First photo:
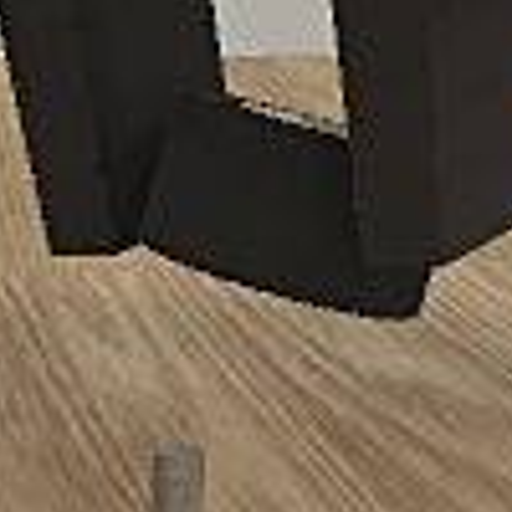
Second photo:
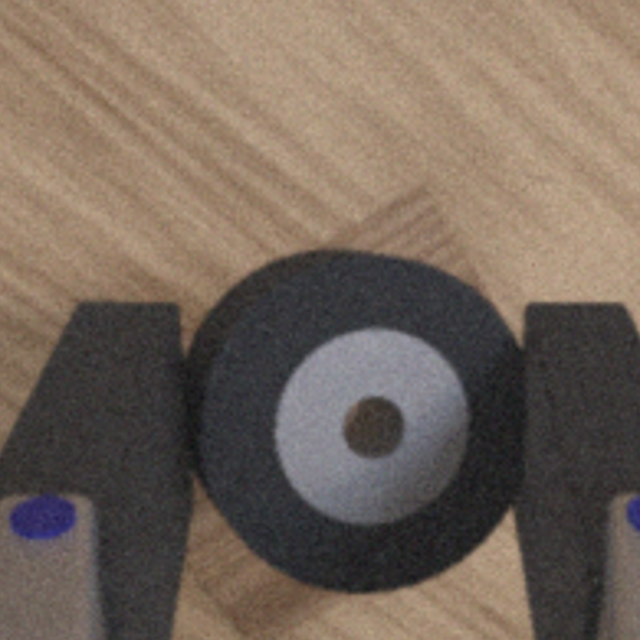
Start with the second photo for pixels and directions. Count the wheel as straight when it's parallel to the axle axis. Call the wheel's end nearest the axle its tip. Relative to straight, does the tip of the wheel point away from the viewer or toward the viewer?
away
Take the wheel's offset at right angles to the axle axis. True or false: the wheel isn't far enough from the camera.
True
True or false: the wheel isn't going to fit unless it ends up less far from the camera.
False
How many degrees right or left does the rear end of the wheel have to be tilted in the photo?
11.1° left.
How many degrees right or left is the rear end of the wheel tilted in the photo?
11.1° right.
